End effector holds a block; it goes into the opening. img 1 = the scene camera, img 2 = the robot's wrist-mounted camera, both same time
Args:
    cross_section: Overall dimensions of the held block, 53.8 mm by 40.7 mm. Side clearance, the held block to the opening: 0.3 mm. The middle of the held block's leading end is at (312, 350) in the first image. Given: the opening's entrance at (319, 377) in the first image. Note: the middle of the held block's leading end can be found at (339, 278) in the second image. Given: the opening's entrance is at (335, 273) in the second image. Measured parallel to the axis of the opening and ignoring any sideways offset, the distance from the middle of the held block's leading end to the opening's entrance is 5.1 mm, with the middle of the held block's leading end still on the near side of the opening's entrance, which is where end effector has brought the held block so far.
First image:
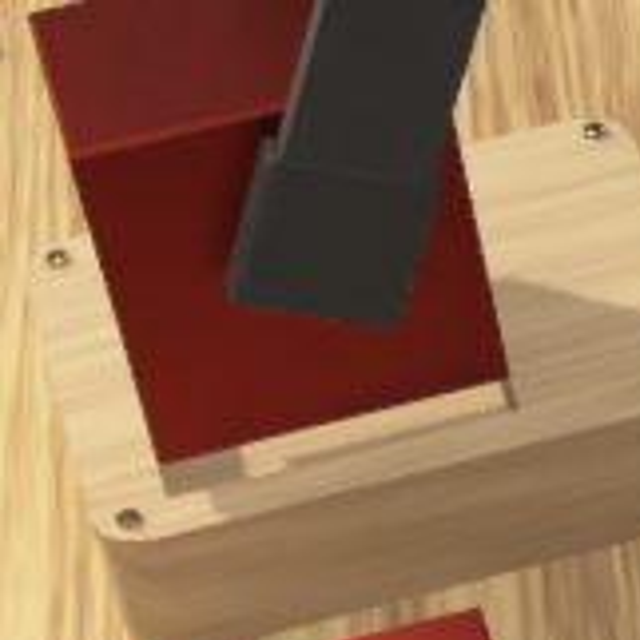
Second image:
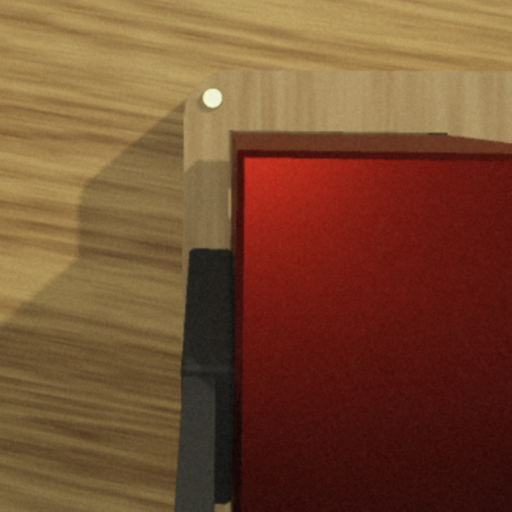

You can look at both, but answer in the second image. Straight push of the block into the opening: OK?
Yes. It's lined up and straight, so slide it straight in.
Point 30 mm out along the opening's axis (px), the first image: (277, 216)
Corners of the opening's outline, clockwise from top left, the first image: (123, 346), (463, 263), (520, 409), (167, 498)
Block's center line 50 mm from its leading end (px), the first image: (240, 73)
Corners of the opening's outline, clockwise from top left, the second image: (229, 130), (447, 132), (442, 417), (226, 409)
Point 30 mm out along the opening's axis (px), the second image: (363, 314)
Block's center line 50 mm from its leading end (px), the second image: (400, 369)
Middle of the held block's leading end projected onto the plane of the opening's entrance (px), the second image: (336, 272)
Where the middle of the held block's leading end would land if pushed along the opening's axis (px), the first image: (319, 377)
